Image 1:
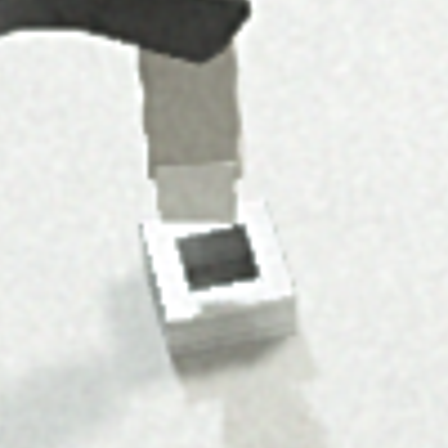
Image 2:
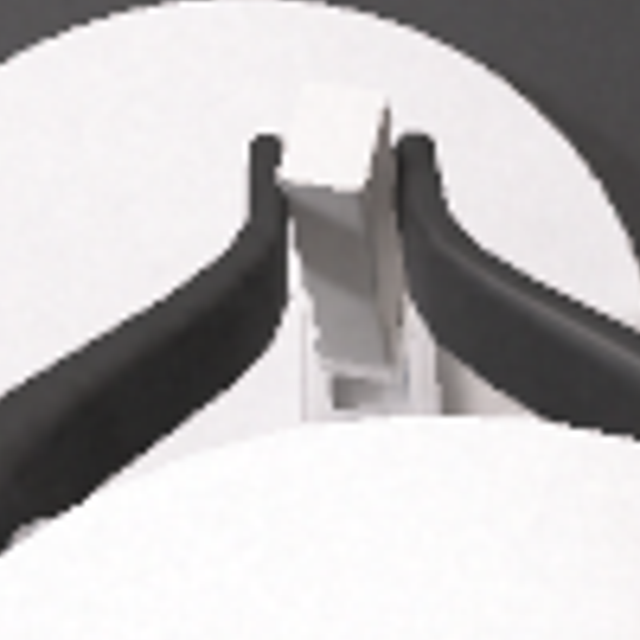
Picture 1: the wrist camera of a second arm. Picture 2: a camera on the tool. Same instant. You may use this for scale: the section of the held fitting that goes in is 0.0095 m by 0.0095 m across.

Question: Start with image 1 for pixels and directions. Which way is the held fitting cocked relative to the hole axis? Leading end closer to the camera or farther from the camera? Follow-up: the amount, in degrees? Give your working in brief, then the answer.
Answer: If it were straight, the held fitting would be seen about 41° from end-on
It's seen about 45° from end-on
Its rear end leans 45 - 41 = 4° farther from the camera, so its leading end points closer to the camera
So: 4 degrees closer
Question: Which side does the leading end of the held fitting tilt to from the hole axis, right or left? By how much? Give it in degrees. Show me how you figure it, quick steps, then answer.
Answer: Leading end at (199, 197)
20 mm back along its center line: (190, 75)
If it were straight, that would be at (194, 83)
The difference has a component of 2.9 px left
At about 8.67 px/mm, that's 2.9 / 8.67 = 0.3 mm
Its rear end leans asin(0.3 / 20) = 1° that way, so its leading end points right
So: 1 degree right
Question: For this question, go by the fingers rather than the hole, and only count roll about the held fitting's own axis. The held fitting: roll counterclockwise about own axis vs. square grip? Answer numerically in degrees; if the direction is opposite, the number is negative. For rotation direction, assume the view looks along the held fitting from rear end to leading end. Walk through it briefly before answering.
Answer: Across its leading end, its midline runs from (162, 197) to (236, 196)
Square in the fingers, that would run from (163, 204) to (235, 190)
So it's rolled about 15° clockwise
So: -15
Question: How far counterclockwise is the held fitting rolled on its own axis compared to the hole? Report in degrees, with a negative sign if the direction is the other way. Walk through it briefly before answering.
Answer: Across its leading end, its midline runs from (162, 197) to (236, 196)
Matched to the hole, that would run from (163, 204) to (235, 190)
So it's rolled about 15° clockwise
So: -15
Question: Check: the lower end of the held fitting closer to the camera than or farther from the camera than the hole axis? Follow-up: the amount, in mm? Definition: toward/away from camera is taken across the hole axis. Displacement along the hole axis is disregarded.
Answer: 0.2 mm closer
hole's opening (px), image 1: (217, 257)
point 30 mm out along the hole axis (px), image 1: (210, 94)
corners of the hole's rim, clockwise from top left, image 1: (171, 236), (245, 222), (263, 279), (188, 294)
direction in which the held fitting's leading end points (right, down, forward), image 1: [0.03, 0.70, 0.71]
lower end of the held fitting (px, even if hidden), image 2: (369, 341)
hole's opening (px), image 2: (369, 369)
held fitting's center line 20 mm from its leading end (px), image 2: (355, 262)
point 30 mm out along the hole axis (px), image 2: (369, 255)
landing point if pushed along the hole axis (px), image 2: (369, 383)
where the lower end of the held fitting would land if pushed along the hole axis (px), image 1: (203, 260)
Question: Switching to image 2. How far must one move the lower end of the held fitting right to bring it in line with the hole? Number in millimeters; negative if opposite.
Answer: 0.0
